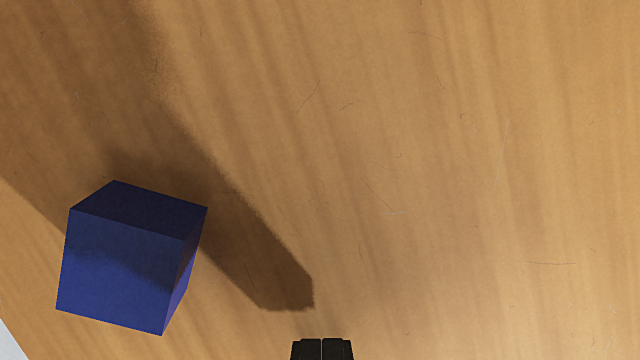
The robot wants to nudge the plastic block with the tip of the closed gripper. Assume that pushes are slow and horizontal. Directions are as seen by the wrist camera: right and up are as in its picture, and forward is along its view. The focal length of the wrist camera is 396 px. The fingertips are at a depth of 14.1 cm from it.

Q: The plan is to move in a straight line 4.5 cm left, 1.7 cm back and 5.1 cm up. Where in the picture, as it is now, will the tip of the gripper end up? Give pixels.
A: [177, 215]

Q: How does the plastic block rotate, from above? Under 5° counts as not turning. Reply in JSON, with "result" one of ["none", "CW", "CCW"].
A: {"result": "CCW"}

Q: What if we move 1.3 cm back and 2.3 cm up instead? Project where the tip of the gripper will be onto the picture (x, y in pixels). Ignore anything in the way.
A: [321, 301]

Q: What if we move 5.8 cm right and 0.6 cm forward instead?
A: [477, 346]
